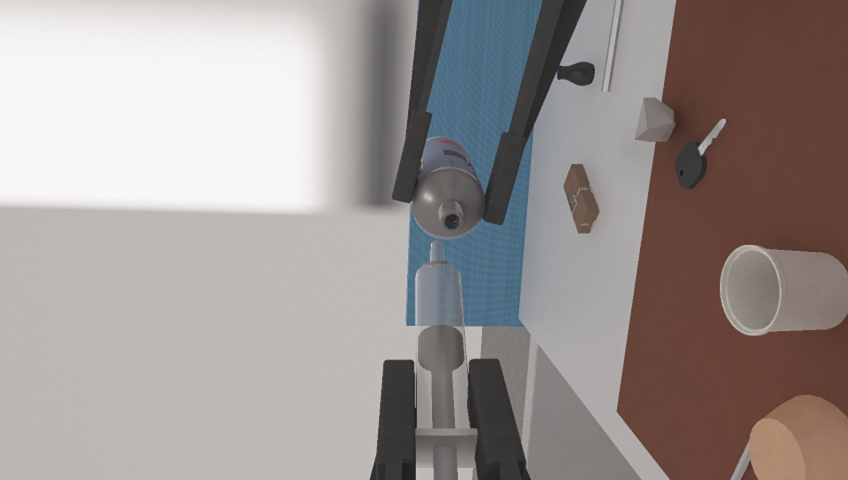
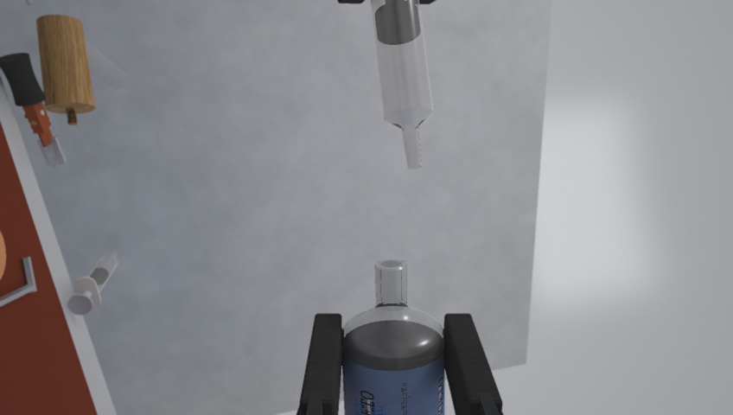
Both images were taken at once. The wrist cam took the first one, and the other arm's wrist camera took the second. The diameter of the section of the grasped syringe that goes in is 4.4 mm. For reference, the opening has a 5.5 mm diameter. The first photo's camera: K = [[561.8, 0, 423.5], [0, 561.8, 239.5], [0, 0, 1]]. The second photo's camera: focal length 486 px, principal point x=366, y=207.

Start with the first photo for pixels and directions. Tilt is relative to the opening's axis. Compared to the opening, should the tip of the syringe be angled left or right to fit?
Left.
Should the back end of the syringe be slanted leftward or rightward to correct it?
It should be slanted rightward.
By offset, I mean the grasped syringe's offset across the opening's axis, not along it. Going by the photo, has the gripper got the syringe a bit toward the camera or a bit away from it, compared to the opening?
A bit toward the camera, 2.5 mm.
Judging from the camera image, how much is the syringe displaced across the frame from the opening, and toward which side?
6.1 mm toward the left
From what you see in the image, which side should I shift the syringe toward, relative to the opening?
The right
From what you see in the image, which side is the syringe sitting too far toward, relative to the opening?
The left
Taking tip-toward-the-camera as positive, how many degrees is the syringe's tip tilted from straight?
20 degrees
